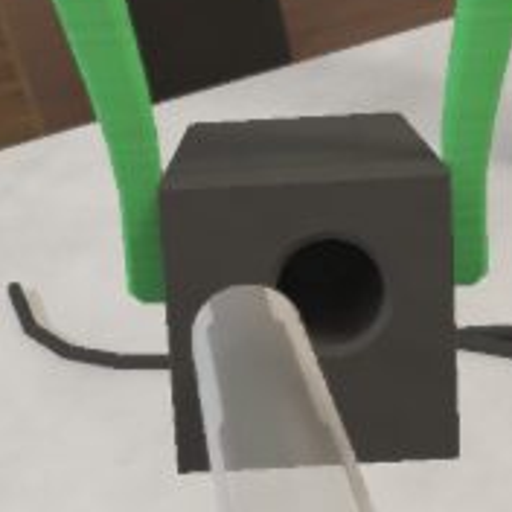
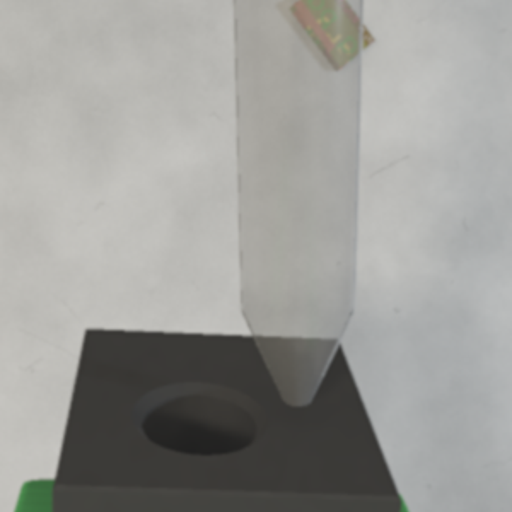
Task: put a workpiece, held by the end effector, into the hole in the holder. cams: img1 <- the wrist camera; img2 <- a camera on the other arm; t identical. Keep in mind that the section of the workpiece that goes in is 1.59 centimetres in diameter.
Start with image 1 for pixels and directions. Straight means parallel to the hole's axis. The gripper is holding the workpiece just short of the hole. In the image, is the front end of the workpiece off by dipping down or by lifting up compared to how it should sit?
up
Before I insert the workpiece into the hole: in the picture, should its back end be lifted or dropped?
Lifted
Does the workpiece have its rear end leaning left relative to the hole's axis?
No
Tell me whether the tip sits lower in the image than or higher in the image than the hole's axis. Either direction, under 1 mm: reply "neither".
Lower
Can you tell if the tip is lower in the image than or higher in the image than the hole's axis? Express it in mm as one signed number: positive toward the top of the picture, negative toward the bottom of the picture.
-1.4
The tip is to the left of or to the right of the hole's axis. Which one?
Left
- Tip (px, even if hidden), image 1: (239, 307)
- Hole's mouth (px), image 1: (330, 294)
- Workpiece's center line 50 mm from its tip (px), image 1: (273, 434)
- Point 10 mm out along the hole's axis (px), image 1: (333, 309)
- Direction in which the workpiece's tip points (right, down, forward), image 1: [-0.11, -0.28, 0.96]
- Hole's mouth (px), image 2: (199, 416)
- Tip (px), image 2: (297, 399)
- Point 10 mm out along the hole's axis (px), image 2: (204, 355)
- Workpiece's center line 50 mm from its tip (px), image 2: (297, 39)
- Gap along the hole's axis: 3.0 mm
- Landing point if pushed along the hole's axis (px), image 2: (295, 417)
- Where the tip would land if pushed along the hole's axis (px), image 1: (239, 303)
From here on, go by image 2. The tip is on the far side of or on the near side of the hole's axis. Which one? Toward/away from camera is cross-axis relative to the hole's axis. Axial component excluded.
Far side
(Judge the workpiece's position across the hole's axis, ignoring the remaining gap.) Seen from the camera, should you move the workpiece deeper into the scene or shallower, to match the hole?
Shallower
